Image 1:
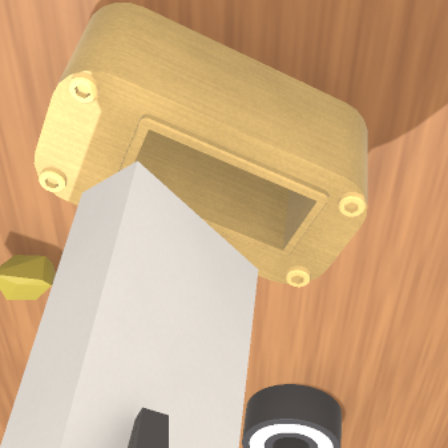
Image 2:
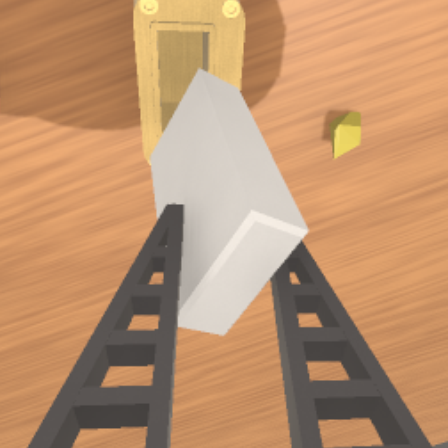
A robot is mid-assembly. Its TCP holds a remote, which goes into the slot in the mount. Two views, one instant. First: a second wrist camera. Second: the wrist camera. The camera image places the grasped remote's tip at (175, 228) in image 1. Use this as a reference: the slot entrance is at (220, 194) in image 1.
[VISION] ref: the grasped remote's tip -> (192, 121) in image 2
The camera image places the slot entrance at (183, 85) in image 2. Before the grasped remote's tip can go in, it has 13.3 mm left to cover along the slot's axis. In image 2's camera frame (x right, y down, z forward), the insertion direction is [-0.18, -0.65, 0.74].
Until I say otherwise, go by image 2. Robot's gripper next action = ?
Swing the remote's back end 3.9° left, pivoting on its tip. Turn it 28.1° counterclockwise, as seen from its back end. Move the remote 0.0015 m left and 0.0078 m towards the camera. Then slide it straight in.
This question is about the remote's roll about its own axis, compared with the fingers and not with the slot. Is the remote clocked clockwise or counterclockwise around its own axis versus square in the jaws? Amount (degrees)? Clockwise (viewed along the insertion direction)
27.9° clockwise
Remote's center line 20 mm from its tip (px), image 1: (160, 302)
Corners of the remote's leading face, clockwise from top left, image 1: (93, 189), (138, 163), (250, 263), (206, 282)
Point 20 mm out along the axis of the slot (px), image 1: (207, 256)
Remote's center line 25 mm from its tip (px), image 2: (202, 158)
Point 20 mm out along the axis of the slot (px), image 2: (187, 112)
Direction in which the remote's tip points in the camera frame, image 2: [-0.24, -0.62, 0.75]
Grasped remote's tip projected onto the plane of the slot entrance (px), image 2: (190, 104)
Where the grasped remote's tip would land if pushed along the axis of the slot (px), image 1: (185, 188)
